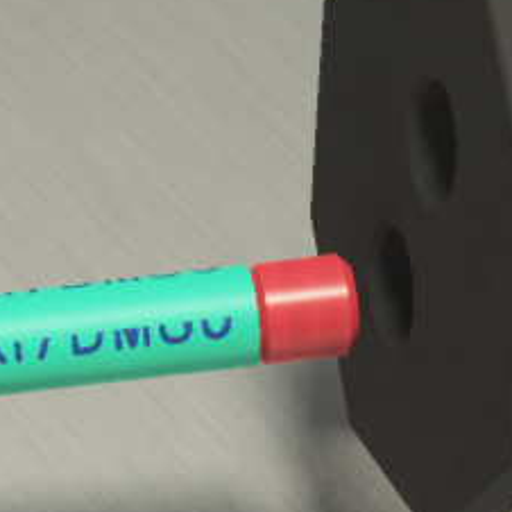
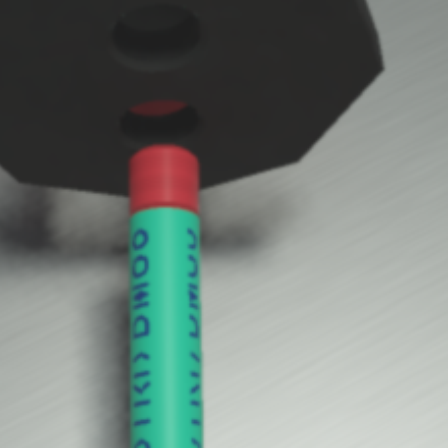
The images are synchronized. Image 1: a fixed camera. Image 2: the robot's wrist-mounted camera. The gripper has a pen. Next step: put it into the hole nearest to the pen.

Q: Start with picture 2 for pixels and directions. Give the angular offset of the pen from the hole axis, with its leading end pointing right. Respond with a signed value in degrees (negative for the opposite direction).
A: 4

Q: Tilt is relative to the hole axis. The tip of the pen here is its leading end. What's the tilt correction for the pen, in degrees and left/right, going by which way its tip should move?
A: 4° left

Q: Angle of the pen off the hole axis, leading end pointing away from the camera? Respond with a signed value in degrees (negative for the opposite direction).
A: -7

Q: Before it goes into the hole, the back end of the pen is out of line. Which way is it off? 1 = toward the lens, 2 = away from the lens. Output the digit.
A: 2

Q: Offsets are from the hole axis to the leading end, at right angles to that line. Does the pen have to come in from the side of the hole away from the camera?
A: Yes
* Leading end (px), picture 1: (349, 303)
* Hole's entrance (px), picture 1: (390, 285)
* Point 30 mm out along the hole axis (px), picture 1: (101, 311)
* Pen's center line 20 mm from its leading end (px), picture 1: (153, 326)
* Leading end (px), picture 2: (163, 157)
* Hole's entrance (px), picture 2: (159, 127)
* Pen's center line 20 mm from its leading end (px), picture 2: (165, 284)
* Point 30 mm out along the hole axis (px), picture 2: (177, 311)
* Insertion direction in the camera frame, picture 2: [-0.09, -0.95, 0.30]
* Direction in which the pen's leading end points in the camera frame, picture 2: [-0.02, -0.98, 0.19]
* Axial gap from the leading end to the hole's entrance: 3.9 mm
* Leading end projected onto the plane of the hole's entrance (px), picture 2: (161, 135)
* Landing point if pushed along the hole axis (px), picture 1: (387, 300)
